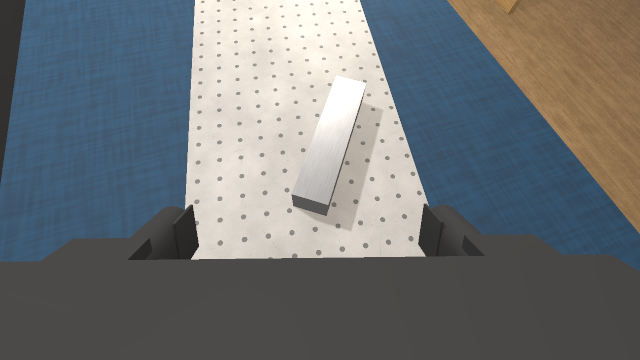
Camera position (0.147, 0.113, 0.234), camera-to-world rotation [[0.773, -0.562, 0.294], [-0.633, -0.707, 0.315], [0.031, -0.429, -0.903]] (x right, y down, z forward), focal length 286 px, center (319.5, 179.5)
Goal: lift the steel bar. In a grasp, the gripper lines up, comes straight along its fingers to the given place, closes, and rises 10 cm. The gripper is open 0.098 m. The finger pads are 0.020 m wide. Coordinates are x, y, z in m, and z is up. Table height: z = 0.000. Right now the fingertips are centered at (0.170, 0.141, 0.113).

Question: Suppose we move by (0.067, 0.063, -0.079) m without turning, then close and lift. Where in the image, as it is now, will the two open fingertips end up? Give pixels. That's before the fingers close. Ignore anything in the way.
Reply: (266, 145) and (385, 145)

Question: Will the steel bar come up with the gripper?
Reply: No.
